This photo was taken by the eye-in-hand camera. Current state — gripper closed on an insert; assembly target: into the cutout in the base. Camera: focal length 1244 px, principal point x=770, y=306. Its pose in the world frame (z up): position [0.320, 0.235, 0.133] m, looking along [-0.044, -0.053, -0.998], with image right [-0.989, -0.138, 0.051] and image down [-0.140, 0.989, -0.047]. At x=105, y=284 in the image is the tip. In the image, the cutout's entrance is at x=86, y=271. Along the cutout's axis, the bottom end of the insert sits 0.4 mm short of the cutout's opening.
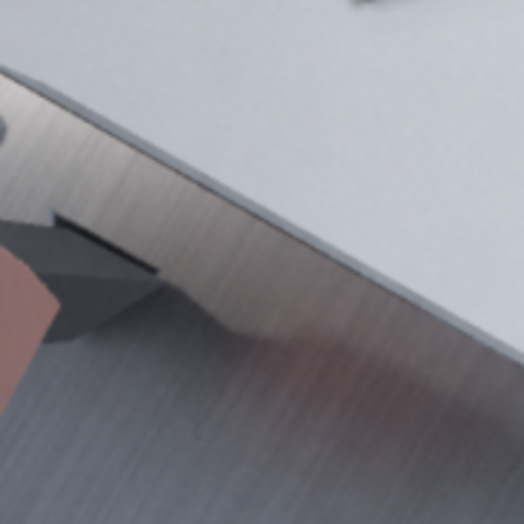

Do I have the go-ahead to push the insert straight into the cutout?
Not yet. Swing the insert's back end 2° up in the image and 3° closer to the camera, pivoting on its tip. Shift the insert 1.0 mm up in the image and 2.1 mm farther from the camera. Then guide it straight in.

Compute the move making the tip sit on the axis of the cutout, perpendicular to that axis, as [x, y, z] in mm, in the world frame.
[2.1, -1.0, 0.0]

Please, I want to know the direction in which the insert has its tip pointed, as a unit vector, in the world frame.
[-0.05, -0.04, -1.00]

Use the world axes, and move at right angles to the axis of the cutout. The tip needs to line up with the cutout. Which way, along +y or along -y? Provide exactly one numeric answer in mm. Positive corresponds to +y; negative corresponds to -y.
-1.0

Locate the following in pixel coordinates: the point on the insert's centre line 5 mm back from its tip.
x=75, y=282

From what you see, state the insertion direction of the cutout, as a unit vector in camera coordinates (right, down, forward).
[-0.05, 0.05, 1.00]

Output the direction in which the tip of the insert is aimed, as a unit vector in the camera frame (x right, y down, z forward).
[0.00, 0.02, 1.00]

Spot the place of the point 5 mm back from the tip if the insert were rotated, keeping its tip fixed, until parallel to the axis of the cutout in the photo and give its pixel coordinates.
x=78, y=281

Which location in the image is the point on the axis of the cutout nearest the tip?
x=84, y=271

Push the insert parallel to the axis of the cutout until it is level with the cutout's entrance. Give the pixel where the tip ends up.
x=107, y=285
